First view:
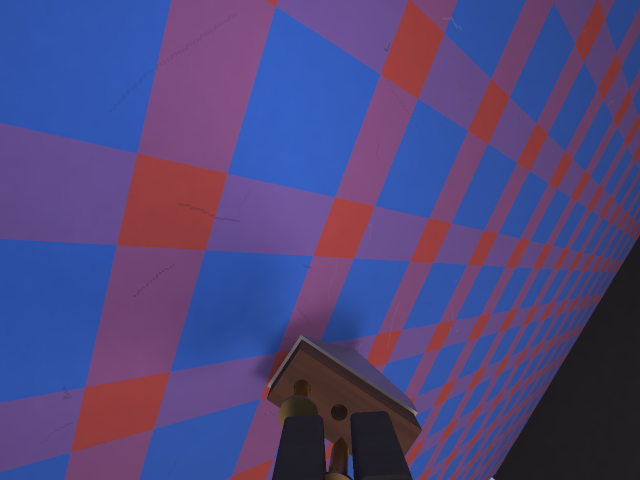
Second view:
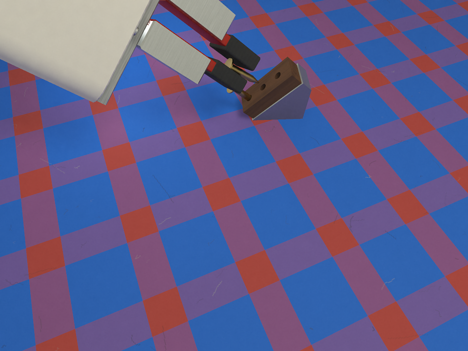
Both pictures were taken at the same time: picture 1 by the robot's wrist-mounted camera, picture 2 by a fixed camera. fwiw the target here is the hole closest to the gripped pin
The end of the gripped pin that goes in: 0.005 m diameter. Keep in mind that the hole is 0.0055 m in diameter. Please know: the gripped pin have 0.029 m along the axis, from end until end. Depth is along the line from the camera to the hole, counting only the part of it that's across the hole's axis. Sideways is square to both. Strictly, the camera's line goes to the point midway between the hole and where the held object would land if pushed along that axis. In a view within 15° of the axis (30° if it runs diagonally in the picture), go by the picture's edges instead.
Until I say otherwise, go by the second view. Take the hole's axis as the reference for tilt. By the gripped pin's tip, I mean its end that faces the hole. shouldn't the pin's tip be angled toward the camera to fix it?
no

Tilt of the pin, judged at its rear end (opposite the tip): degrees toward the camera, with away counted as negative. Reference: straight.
-3°

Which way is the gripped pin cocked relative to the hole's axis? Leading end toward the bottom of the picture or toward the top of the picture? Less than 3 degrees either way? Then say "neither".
Up

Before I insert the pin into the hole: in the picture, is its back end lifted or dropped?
Dropped

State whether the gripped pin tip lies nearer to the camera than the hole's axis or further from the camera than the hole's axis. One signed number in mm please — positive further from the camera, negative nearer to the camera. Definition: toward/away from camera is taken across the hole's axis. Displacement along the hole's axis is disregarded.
-4.0

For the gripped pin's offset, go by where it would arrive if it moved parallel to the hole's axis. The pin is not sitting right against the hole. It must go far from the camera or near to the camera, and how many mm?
Far from the camera, by 4.0 mm.
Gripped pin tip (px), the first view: [341, 438]
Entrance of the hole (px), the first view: [339, 412]
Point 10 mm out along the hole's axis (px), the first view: [340, 428]
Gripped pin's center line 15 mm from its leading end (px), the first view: [338, 465]
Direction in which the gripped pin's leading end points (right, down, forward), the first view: [0.11, 0.07, 0.99]
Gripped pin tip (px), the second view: [258, 82]
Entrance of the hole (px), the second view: [262, 87]
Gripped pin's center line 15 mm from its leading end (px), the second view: [242, 73]
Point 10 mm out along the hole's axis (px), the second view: [253, 80]
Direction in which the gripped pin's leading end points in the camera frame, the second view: [0.80, 0.27, 0.54]
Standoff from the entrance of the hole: 7.9 mm
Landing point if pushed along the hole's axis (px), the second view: [266, 88]
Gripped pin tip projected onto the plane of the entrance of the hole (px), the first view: [340, 424]
